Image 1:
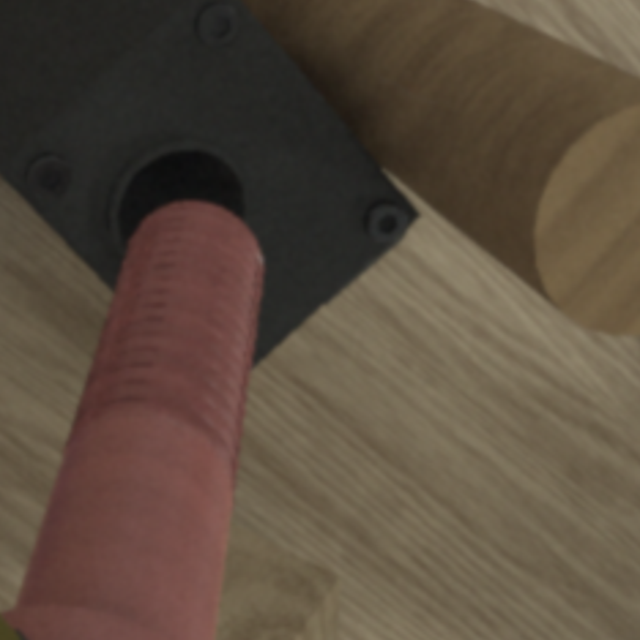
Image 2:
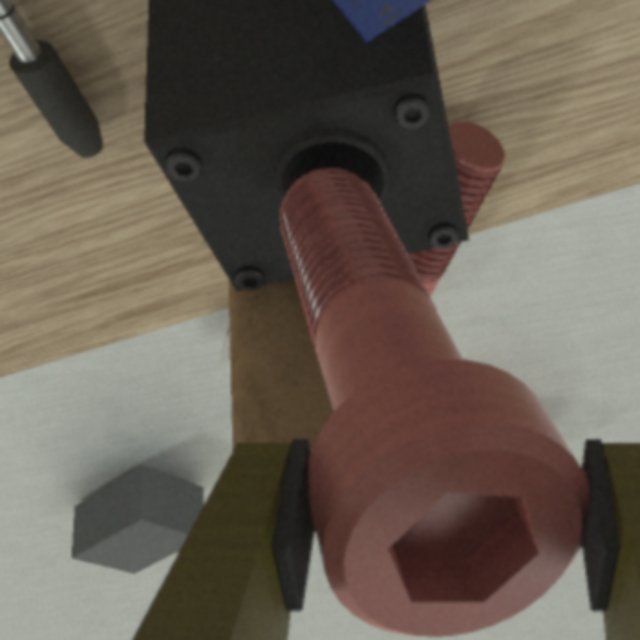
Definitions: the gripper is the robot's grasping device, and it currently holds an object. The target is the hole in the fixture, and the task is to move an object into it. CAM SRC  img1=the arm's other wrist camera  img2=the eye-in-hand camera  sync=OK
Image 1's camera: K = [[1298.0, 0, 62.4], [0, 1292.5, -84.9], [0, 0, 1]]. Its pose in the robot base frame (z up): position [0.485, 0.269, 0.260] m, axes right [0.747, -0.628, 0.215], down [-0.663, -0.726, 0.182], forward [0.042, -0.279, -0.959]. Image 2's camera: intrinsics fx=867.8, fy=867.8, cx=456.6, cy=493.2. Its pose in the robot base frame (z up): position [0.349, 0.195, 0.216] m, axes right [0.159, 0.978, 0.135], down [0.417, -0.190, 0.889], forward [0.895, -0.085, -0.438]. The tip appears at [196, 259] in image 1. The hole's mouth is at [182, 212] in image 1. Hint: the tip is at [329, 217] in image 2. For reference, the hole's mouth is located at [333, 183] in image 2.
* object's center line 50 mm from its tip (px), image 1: [144, 490]
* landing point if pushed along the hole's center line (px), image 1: [173, 227]
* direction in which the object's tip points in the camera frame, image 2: [-0.26, -0.61, 0.75]
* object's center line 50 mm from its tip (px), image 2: [379, 340]
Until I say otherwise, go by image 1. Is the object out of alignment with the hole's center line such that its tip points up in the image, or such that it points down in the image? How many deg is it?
up, 5°
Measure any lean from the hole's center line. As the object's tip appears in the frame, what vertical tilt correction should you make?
Tip tilted down
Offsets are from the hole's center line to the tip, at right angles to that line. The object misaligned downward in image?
Yes
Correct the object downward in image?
No
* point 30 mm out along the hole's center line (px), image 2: [344, 300]
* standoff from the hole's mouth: 11.4 mm
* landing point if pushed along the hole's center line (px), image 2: [325, 174]
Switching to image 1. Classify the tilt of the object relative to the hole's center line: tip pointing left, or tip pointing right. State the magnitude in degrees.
right, 25°
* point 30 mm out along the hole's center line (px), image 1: [250, 303]
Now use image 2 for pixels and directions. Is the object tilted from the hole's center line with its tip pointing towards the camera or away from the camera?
away
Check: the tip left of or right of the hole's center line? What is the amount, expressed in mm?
left, 1.4 mm
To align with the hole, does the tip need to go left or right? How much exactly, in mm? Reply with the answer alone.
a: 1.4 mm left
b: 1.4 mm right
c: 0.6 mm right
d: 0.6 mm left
b
